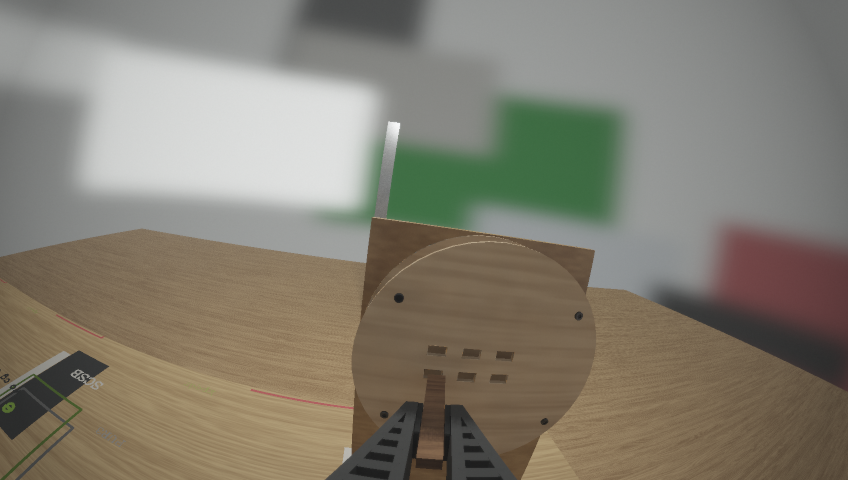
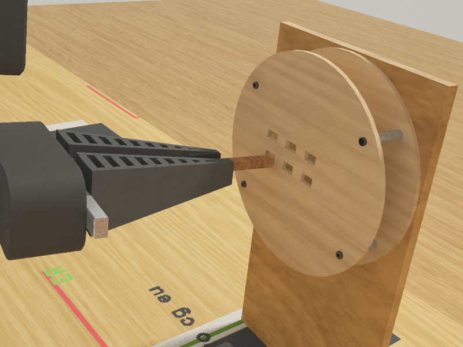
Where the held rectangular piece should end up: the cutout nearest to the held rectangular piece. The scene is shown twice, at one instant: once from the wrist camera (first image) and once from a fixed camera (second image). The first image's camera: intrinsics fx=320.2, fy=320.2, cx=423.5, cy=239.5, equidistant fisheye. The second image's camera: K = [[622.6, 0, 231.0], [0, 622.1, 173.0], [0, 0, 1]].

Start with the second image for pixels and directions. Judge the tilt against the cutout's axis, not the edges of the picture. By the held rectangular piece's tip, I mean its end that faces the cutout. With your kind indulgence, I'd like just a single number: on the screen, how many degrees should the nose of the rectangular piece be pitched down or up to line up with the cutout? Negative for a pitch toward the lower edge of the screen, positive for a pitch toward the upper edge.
+6°

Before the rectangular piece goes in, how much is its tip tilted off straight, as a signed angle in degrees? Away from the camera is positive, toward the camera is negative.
-4°

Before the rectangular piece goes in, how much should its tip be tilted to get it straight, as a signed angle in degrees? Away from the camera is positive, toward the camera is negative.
+4°

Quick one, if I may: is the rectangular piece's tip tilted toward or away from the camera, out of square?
Toward

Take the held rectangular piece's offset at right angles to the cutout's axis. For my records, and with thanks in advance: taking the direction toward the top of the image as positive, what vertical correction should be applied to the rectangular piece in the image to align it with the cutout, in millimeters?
+3 mm
